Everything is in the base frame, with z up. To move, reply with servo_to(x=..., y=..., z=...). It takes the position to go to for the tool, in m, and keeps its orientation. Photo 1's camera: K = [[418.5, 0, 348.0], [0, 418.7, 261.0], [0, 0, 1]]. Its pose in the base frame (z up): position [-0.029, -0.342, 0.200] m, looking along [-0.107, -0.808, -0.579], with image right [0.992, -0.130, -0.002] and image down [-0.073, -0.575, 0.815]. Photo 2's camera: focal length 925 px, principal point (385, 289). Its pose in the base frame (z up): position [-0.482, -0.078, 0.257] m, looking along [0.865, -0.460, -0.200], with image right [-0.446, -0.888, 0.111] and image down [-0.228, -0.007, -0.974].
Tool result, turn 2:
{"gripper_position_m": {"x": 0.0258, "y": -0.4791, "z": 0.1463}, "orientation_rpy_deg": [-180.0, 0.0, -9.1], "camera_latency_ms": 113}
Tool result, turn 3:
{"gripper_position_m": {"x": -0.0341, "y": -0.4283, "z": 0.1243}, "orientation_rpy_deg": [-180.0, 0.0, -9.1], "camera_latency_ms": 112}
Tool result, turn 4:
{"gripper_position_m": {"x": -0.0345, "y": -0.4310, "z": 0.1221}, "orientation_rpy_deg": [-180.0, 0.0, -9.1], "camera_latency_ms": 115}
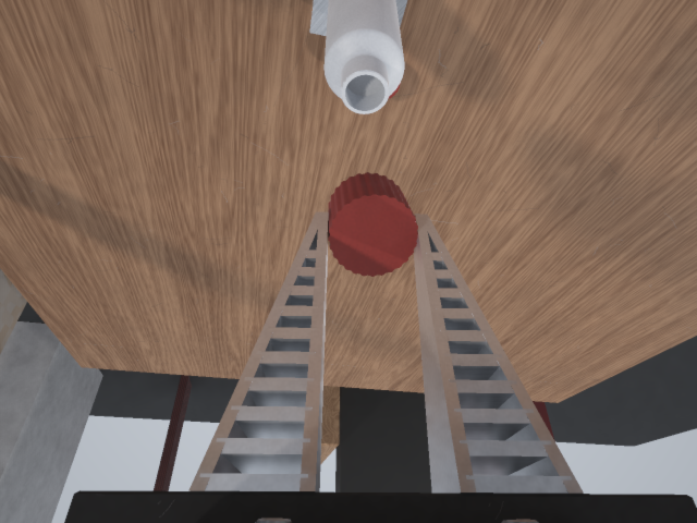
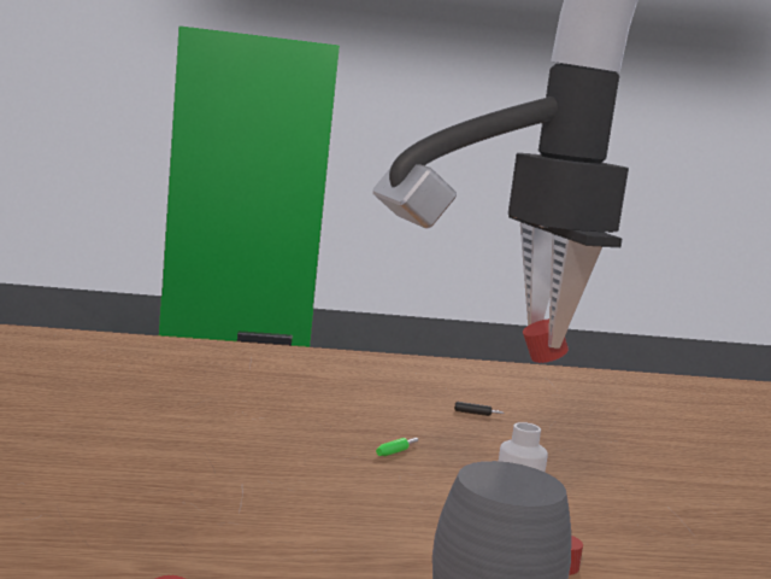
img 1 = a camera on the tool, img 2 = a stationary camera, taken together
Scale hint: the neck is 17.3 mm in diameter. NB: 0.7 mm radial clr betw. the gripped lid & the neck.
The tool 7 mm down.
servo_to(x=-0.0345, y=-0.4310, z=0.1151)
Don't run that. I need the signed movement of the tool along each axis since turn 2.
{"x": -0.0603, "y": 0.0481, "z": -0.0242}
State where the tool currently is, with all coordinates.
{"x": -0.0345, "y": -0.4310, "z": 0.1221}
